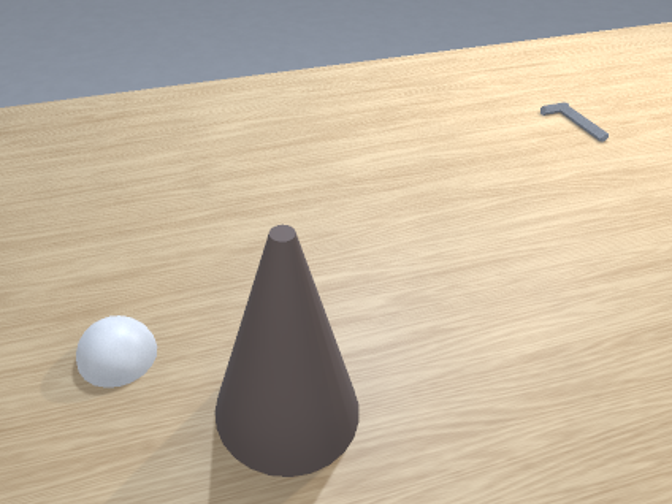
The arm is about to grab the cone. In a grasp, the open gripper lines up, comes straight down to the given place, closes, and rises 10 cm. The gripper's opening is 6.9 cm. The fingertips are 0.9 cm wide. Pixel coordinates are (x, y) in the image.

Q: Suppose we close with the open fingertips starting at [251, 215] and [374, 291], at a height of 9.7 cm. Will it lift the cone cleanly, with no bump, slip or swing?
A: No
